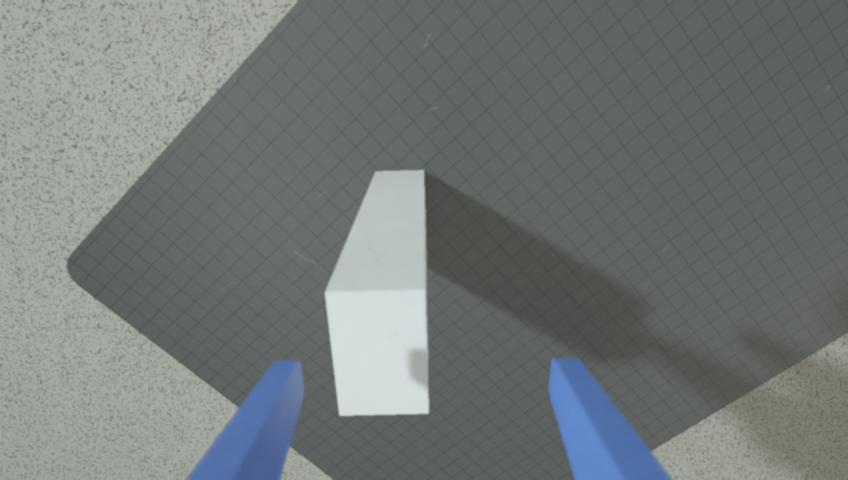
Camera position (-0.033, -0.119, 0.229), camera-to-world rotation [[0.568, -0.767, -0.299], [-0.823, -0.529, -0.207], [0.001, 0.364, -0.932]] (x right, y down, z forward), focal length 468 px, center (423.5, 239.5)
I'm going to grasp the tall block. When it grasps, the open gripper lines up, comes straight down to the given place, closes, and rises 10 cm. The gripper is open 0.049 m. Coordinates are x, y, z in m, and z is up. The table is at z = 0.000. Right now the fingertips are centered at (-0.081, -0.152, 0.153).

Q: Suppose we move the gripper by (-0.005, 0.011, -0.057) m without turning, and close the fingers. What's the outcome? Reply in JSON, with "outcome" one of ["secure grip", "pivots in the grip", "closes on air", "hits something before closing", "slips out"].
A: {"outcome": "secure grip"}

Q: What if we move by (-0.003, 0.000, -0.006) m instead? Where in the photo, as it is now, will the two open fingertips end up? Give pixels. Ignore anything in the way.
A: (304, 366) and (536, 364)

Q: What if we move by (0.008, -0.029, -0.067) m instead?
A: (437, 275) and (582, 273)

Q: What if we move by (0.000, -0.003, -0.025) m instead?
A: (337, 317) and (534, 315)

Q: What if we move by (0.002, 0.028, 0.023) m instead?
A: (93, 377) and (448, 374)

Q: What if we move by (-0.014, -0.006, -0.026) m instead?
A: (320, 359) and (508, 357)

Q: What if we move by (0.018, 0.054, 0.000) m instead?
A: (65, 143) and (367, 140)
